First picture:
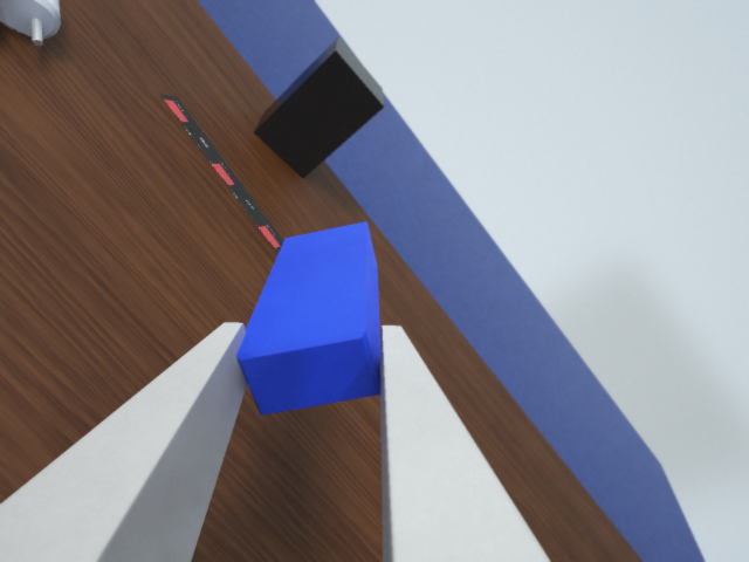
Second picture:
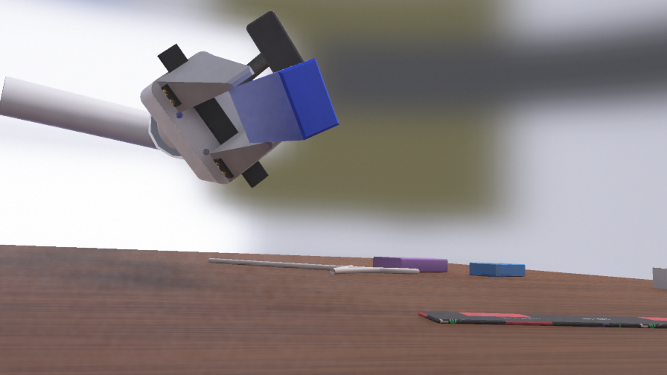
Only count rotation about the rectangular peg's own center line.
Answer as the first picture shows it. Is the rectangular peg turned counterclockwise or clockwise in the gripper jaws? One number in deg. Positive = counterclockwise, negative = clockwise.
13

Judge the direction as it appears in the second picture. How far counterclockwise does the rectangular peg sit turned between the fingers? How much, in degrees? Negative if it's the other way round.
-13

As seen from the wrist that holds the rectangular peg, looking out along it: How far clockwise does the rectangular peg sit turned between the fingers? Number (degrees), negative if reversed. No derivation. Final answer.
-13

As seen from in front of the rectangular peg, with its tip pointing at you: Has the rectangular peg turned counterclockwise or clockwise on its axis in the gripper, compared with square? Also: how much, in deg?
clockwise, 13 degrees
